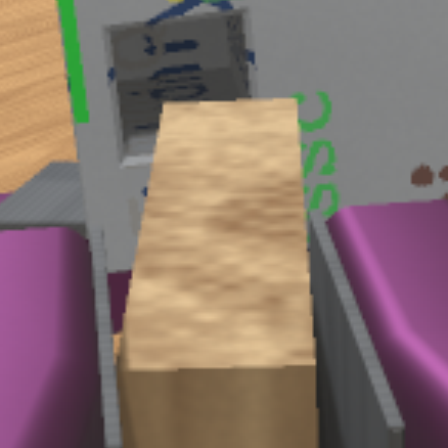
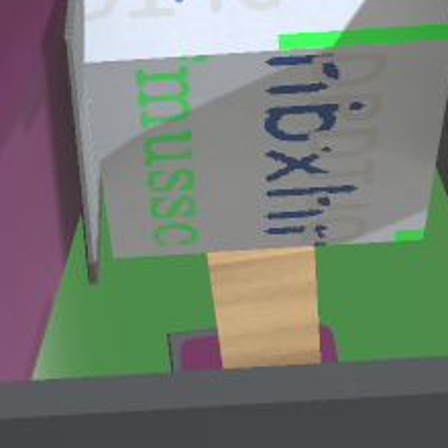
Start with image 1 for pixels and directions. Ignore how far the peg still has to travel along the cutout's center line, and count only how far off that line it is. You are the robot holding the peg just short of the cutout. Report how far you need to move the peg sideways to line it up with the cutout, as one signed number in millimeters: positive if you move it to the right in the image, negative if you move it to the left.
-2.4 mm
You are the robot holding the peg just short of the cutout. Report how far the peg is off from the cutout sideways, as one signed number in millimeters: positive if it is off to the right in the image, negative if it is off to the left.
+2.4 mm
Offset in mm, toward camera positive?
-3.3 mm
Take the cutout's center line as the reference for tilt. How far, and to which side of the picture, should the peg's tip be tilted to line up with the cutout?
5° to the left
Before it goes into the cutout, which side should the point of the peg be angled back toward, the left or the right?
It should be angled back toward the left.
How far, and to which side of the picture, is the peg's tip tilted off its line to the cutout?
5° to the right
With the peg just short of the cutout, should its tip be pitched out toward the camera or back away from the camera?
Out toward the camera
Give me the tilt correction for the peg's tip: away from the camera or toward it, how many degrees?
Toward the camera, 4°
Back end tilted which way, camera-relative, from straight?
Toward the camera.
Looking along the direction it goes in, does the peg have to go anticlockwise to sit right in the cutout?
Yes
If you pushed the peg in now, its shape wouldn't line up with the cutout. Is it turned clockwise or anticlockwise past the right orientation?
It's turned clockwise past it.
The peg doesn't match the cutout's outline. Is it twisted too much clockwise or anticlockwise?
clockwise
